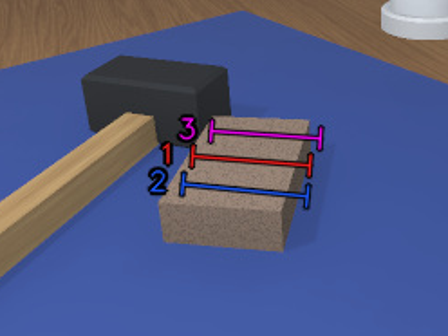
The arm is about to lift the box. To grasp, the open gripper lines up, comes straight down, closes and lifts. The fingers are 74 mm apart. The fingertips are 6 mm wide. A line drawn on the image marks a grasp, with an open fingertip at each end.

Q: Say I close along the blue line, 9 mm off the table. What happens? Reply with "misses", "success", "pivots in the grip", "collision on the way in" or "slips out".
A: success
